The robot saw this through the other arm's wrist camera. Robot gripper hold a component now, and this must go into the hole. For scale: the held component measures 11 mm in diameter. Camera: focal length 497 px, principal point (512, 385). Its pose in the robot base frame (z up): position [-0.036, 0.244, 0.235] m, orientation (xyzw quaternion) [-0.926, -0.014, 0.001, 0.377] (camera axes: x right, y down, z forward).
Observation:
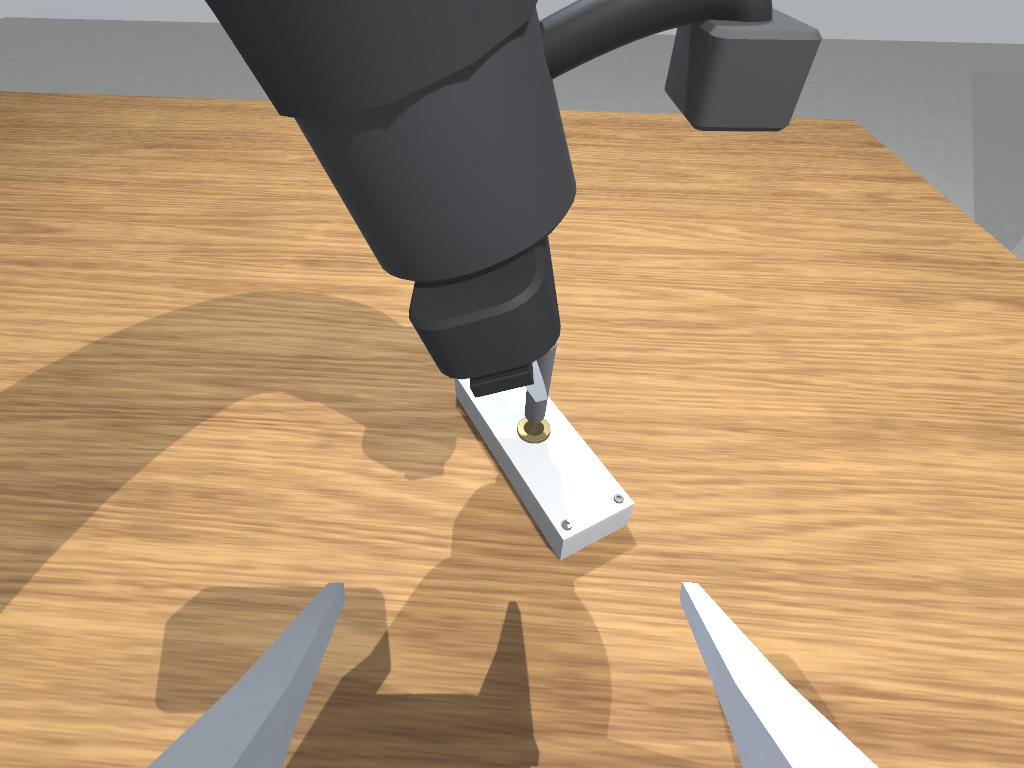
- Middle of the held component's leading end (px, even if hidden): (534, 414)
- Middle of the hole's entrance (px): (533, 427)
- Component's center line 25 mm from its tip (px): (537, 393)
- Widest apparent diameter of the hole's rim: 21 px
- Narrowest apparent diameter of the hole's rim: 16 px
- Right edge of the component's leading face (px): (542, 415)
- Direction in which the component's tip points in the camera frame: [-0.01, 0.47, 0.88]
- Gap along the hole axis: 10.9 mm
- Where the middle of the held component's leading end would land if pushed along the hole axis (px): (533, 427)
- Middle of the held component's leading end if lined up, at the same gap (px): (534, 414)
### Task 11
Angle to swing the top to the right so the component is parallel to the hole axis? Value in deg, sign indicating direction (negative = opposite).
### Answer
-1.5
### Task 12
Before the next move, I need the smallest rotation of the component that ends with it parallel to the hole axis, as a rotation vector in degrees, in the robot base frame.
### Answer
[-16, -1, 0]
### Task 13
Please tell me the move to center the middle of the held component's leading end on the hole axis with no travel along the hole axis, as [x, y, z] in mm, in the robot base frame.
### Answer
[0.0, -0.1, 0.0]
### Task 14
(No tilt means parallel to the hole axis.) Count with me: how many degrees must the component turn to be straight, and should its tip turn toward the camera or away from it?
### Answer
16.0 degrees, toward the camera.
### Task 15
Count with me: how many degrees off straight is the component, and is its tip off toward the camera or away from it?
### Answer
16.0 degrees, away from the camera.
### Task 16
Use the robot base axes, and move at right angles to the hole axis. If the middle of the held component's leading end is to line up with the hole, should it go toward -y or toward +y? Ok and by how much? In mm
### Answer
0.1 mm -y
